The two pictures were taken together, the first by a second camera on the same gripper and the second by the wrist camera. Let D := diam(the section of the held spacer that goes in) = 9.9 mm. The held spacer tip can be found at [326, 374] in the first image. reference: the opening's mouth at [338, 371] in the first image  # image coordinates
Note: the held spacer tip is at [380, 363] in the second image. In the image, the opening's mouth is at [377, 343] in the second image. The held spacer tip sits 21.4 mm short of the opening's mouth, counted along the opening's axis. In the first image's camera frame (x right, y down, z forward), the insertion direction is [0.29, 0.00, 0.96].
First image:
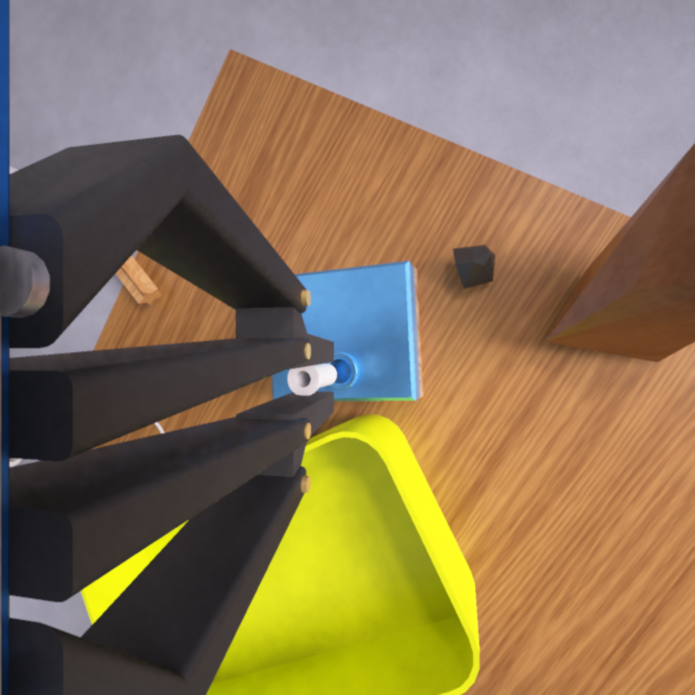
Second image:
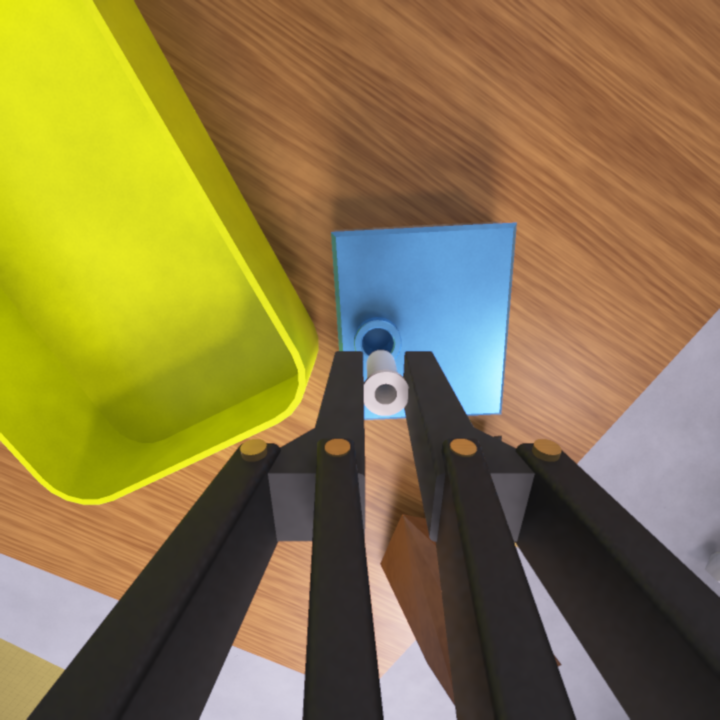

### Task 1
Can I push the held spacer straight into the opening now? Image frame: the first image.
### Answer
Yes. It's lined up and straight, so slide it straight in.
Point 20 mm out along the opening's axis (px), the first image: [325, 374]
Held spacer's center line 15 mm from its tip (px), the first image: [313, 376]
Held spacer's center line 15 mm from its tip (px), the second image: [383, 379]
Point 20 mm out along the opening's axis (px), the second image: [380, 359]
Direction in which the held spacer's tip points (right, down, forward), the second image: [0.00, -0.32, 0.95]
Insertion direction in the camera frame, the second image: [0.00, -0.32, 0.95]
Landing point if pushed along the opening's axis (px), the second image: [377, 346]
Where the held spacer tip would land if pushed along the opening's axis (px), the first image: [340, 371]
